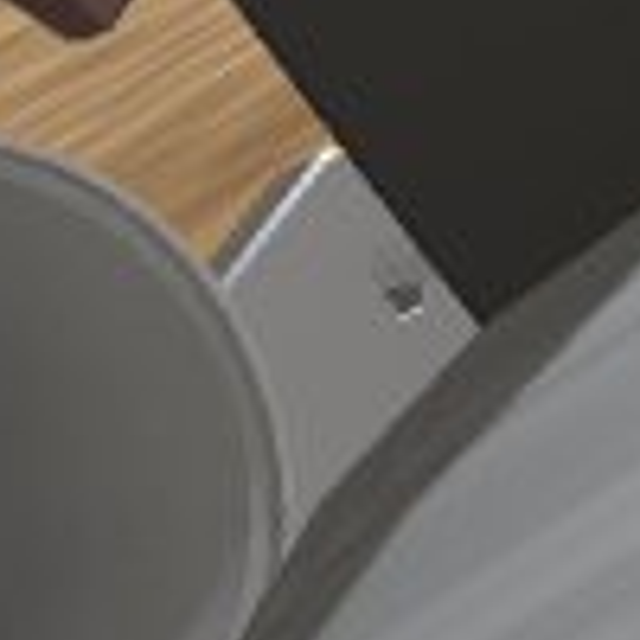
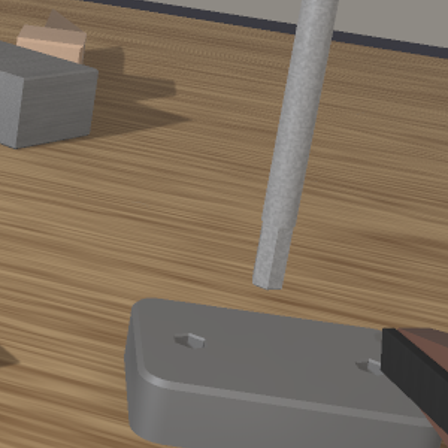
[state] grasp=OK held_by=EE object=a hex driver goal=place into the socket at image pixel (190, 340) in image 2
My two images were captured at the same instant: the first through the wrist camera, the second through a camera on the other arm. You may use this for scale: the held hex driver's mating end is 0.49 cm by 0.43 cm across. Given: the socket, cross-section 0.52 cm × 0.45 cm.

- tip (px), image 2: [266, 284]
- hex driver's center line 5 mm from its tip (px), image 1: [414, 258]
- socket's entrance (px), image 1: [405, 290]
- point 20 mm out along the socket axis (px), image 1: [516, 255]
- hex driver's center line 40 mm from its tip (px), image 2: [316, 22]
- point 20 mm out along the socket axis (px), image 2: [210, 223]
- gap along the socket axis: 14 mm
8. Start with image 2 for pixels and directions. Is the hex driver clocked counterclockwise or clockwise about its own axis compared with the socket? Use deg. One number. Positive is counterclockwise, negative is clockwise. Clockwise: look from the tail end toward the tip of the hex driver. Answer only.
-7
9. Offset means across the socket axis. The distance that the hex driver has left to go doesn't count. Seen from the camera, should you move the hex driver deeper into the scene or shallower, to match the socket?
Deeper
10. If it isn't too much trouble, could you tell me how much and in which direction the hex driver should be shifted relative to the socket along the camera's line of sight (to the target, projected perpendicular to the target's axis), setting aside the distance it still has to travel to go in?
7 mm away from the camera
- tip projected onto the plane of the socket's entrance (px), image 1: [311, 293]
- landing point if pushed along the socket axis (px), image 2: [250, 371]
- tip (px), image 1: [386, 268]
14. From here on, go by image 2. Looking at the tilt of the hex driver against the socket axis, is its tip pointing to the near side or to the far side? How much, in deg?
0 deg
